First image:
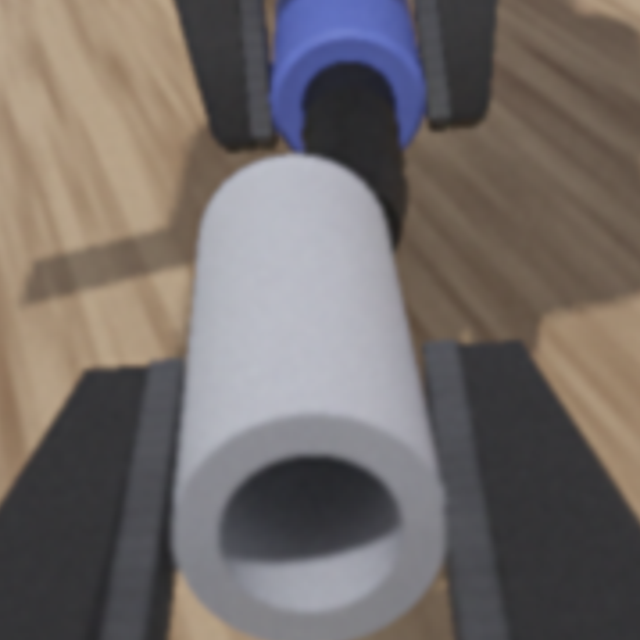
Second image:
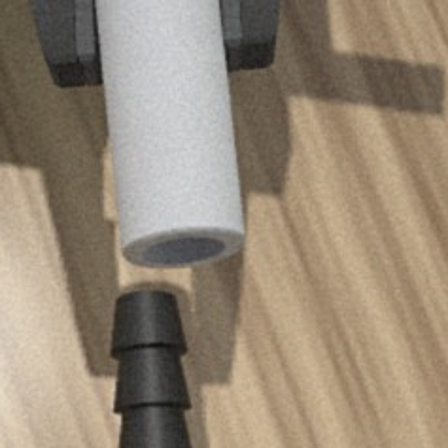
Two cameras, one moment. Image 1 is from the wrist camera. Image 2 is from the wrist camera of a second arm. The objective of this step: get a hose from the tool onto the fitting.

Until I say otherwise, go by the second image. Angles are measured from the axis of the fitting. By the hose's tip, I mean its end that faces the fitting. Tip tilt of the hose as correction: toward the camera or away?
As correction, the tip should be tilted 4.4° toward the camera.
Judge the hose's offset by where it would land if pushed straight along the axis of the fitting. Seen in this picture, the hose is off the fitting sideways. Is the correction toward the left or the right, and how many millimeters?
Toward the left, 4.0 mm
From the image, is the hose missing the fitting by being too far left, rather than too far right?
No
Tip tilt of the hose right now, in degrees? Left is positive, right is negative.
-2.4°
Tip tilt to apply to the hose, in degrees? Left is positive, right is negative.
+2.4°
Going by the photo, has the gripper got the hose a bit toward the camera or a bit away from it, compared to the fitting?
A bit toward the camera, 1.8 mm.
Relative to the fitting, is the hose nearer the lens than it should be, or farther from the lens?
Nearer
